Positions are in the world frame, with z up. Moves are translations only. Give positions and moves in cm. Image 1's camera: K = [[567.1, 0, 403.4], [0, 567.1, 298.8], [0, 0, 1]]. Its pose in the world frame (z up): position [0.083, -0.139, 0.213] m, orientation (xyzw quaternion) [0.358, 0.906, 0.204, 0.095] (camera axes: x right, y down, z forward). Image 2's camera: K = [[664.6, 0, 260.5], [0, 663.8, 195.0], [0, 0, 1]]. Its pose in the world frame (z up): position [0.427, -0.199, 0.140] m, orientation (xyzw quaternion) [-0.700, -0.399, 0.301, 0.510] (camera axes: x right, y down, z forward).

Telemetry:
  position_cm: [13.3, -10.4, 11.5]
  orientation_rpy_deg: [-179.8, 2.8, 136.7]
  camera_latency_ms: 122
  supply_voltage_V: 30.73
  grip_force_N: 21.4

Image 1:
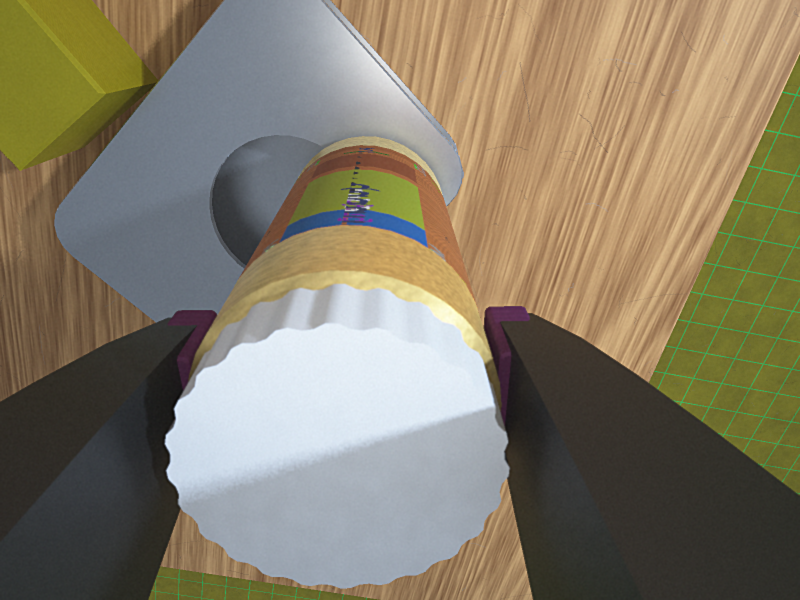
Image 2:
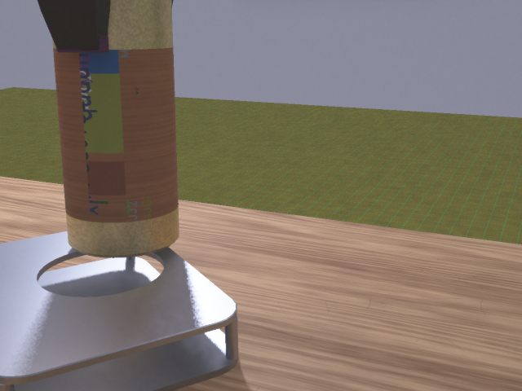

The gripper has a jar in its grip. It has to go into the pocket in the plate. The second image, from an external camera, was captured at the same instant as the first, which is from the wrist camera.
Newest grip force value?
21.4 N
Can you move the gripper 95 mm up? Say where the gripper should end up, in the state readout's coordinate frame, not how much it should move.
[13.3, -10.4, 21.0]
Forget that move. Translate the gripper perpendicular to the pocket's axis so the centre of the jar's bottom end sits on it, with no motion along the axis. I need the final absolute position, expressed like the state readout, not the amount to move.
[15.5, -12.2, 11.5]
